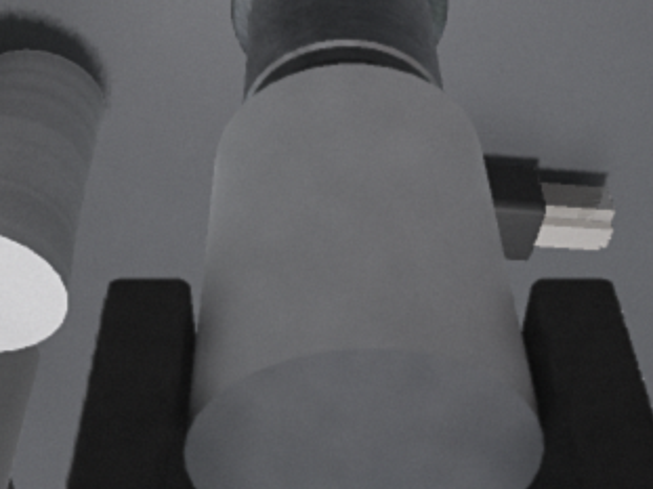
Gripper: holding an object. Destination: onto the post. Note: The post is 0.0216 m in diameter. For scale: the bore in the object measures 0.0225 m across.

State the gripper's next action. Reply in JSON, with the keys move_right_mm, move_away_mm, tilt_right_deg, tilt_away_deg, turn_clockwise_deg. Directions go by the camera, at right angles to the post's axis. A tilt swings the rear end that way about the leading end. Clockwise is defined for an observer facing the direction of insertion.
{"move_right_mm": -0.2, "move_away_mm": 0.1, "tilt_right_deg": 0, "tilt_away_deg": 0, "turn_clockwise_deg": 0}
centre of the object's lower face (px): (348, 168)
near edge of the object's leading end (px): (343, 62)
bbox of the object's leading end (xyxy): [215, 62, 480, 258]
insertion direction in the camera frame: [0.00, -0.61, 0.79]
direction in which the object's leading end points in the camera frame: [0.00, -0.61, 0.79]
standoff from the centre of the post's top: 6.7 mm
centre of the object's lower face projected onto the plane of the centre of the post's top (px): (346, 125)
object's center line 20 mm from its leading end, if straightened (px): (355, 332)
